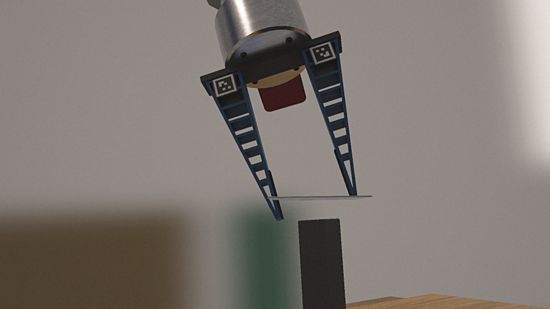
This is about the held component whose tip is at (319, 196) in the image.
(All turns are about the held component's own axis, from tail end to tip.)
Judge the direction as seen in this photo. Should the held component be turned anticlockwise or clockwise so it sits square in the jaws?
anticlockwise
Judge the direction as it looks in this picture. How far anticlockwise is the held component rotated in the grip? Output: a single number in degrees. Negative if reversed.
-16
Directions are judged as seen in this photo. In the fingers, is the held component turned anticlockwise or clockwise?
clockwise
